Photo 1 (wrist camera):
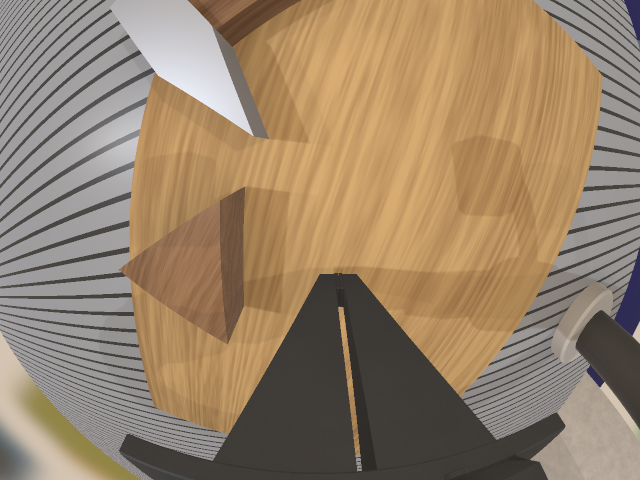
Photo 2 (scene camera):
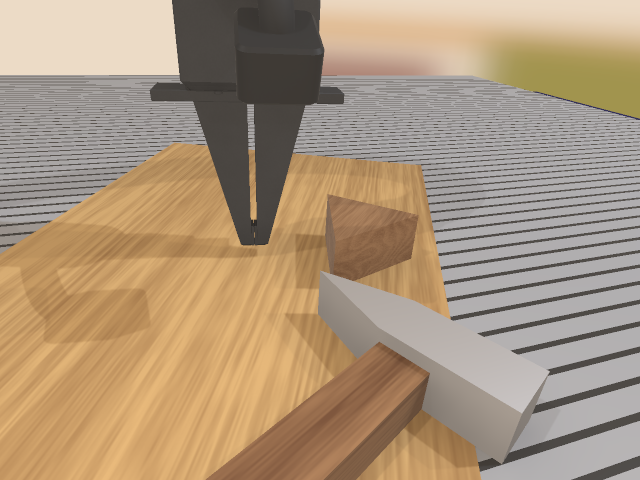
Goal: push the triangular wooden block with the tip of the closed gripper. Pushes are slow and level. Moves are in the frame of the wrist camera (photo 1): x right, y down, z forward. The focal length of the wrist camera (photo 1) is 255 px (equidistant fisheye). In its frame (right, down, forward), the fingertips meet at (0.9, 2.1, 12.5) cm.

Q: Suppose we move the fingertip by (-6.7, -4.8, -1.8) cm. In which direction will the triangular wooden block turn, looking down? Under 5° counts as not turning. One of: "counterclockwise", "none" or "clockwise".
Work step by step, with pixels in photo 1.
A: The push goes from (337, 282) to (194, 180).
In photo 1, it goes mostly left.
The center of mass is at (197, 262). Projected to the push's height, it's at (202, 256).
The push's line passes above the center of mass.
Pushing left, above the center of mass, turns it counterclockwise.
Answer: counterclockwise
